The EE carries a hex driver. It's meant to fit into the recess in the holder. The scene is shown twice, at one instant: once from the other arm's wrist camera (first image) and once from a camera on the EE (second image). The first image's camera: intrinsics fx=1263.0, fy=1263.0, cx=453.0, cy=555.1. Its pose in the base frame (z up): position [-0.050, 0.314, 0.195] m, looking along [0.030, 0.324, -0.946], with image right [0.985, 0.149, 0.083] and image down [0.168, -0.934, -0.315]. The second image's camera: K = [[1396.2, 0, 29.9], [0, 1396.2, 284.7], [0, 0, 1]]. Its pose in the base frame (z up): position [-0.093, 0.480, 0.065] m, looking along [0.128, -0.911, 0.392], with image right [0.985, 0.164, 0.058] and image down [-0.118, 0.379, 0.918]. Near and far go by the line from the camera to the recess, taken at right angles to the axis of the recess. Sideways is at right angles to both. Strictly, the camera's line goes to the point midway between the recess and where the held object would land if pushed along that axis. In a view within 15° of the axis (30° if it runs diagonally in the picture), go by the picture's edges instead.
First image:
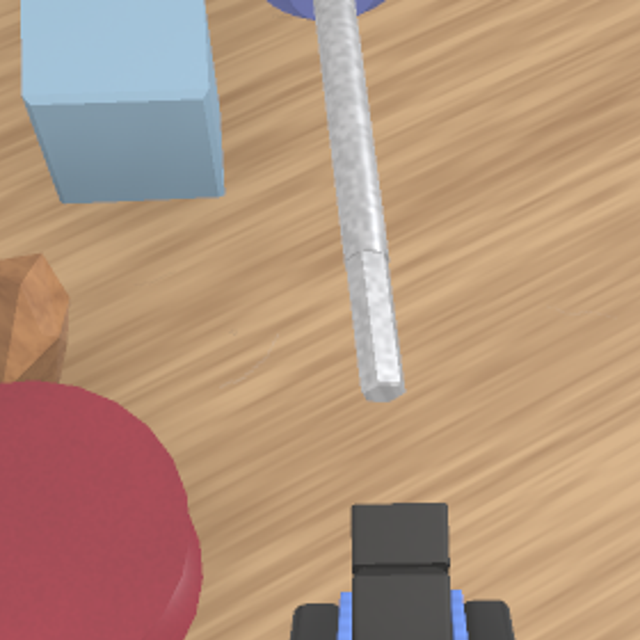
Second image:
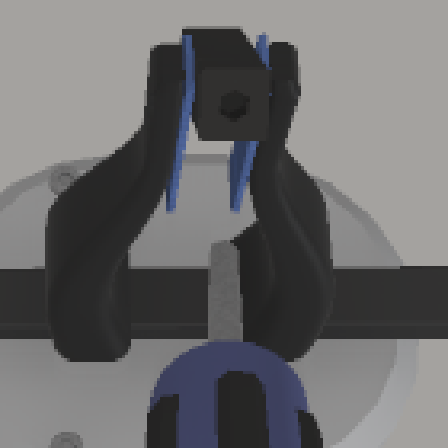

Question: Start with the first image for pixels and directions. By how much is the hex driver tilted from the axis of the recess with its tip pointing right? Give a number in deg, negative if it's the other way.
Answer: 6
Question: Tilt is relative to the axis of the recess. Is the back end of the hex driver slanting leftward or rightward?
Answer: It slants leftward.
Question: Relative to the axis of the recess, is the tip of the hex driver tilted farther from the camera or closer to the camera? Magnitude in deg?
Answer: 1 deg farther
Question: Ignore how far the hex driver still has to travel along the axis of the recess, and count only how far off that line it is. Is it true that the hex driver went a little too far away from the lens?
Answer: No
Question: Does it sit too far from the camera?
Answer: No.
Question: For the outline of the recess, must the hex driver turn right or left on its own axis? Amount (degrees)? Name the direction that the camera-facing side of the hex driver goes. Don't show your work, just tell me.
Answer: 12 deg right
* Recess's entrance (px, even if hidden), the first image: [399, 522]
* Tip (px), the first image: [383, 393]
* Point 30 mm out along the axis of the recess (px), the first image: [392, 192]
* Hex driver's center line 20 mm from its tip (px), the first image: [351, 141]
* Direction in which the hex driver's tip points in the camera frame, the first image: [0.13, 0.93, -0.33]
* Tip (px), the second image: [223, 252]
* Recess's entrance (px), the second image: [234, 105]
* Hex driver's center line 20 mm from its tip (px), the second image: [225, 329]
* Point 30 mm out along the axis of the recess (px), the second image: [277, 191]
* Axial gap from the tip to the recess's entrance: 3.1 mm
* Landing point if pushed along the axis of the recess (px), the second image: [219, 242]
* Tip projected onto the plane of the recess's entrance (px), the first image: [384, 436]
